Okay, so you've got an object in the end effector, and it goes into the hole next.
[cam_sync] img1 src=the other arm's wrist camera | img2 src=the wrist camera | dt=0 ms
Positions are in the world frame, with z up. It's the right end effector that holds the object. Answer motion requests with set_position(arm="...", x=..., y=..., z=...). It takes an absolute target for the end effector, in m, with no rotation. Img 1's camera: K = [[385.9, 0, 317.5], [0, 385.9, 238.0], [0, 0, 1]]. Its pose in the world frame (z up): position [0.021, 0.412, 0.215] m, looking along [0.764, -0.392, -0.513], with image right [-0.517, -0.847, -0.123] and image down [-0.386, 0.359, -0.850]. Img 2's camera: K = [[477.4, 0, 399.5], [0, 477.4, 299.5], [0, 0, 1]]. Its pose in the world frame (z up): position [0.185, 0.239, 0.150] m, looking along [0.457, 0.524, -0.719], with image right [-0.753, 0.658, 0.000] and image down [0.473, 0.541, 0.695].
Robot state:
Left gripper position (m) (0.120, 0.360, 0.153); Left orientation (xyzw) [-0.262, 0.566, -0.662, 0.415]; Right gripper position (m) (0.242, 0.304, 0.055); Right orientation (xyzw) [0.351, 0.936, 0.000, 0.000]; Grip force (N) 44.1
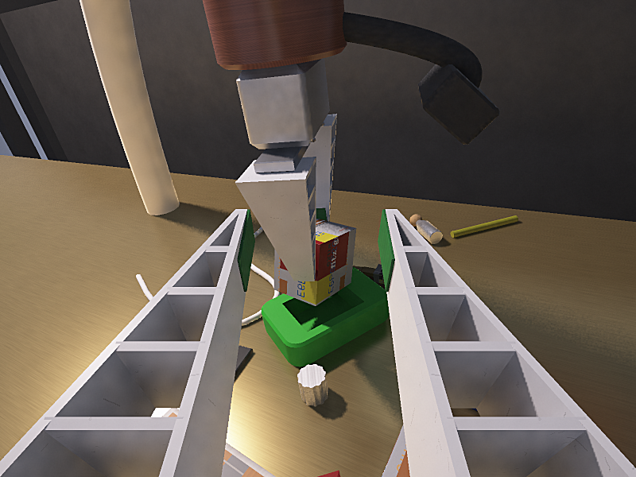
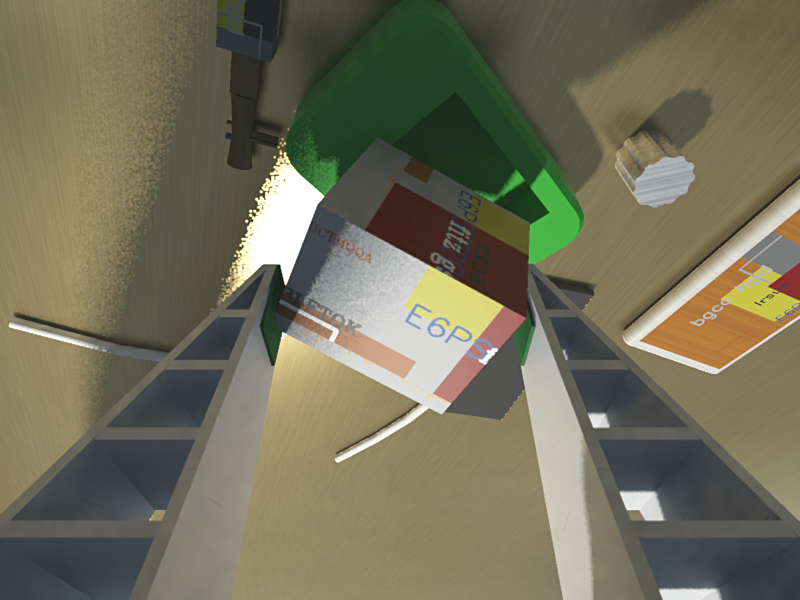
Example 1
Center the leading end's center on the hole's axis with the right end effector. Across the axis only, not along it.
set_position(arm="right", x=0.230, y=0.304, z=0.055)

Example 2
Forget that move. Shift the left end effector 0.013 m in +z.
set_position(arm="left", x=0.120, y=0.360, z=0.166)

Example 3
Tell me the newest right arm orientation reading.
[0.351, 0.936, 0.000, 0.000]
